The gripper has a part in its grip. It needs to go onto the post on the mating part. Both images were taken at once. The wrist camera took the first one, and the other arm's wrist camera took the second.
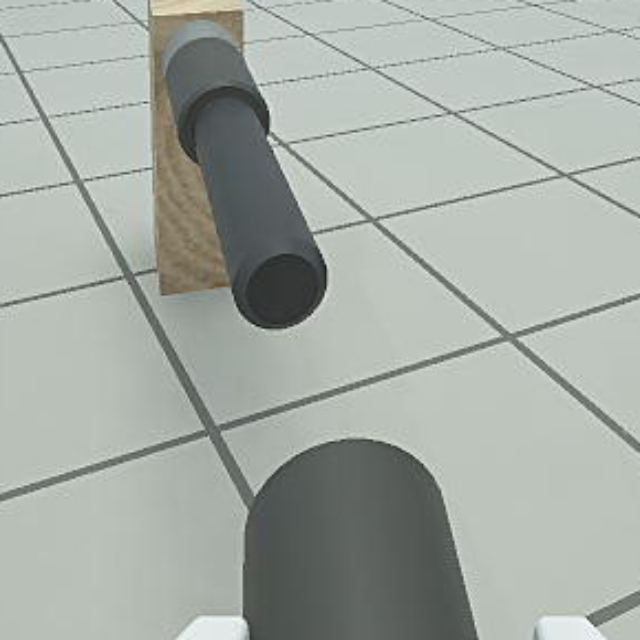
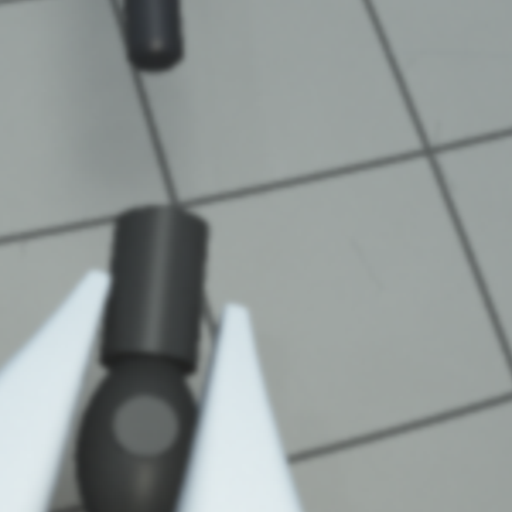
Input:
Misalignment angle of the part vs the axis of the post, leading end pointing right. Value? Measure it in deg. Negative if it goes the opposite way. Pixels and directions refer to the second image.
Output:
8.5
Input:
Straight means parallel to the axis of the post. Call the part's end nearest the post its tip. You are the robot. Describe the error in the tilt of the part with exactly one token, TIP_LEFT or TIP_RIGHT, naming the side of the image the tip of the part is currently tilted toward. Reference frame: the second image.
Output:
TIP_RIGHT
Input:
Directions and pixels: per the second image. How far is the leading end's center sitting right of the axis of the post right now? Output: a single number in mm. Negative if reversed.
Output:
-1
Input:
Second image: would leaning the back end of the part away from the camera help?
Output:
no
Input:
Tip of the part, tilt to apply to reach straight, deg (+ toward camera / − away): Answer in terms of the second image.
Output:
-1.7°
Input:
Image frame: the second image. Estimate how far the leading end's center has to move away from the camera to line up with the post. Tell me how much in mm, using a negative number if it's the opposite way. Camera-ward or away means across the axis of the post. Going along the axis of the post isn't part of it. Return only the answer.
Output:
-4
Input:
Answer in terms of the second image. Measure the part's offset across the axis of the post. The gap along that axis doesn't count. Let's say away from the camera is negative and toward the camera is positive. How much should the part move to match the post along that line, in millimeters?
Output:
+4 mm
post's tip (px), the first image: (283, 289)
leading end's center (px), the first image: (345, 527)
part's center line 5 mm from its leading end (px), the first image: (353, 595)
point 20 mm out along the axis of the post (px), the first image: (336, 438)
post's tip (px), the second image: (155, 62)
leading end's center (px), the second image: (162, 223)
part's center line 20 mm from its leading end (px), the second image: (147, 367)
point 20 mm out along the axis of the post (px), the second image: (164, 192)
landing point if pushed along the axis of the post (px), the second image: (152, 77)
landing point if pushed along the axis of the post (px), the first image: (283, 337)
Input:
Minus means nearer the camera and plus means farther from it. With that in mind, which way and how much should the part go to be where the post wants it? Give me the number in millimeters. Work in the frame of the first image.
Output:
-4 mm
